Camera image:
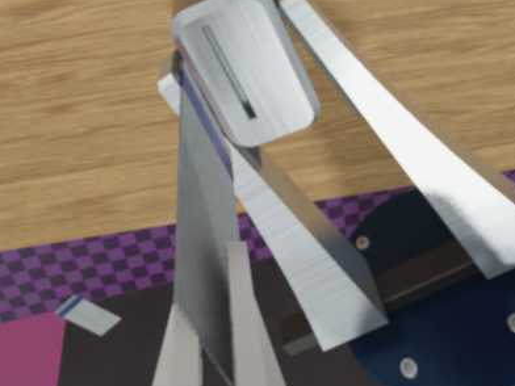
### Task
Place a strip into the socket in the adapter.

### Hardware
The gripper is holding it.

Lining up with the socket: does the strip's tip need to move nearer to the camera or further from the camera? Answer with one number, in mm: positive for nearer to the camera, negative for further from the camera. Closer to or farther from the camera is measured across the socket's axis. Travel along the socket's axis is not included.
+2.8
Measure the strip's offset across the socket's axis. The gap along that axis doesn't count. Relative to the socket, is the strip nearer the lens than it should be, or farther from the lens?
Farther
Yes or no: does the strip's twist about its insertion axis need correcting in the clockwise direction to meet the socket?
No
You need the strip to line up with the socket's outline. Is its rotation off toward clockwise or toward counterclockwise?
It's off toward clockwise.
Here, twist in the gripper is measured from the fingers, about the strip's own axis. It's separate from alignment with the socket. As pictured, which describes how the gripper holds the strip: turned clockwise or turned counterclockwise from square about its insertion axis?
It's held turned counterclockwise from square.
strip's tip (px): (206, 107)
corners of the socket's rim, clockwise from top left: (200, 29), (208, 26), (256, 117), (249, 120)
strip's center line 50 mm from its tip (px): (218, 341)
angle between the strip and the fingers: 0 degrees
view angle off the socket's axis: 34 degrees
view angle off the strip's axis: 38 degrees
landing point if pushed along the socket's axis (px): (205, 86)
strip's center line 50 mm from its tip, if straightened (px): (218, 341)
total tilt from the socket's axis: 0 degrees
